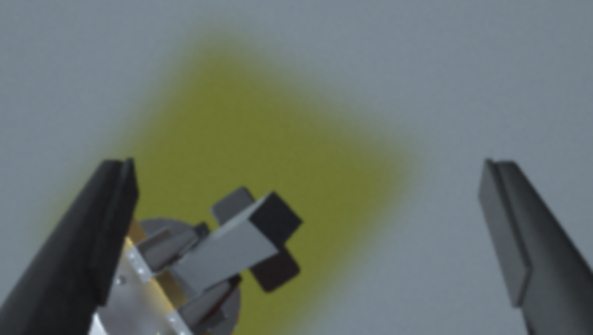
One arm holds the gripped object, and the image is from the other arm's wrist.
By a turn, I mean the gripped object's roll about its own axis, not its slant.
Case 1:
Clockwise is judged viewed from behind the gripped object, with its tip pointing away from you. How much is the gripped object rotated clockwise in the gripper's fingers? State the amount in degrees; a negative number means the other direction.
13
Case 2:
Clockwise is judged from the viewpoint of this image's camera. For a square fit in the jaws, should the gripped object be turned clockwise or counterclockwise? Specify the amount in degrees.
Clockwise, 13°
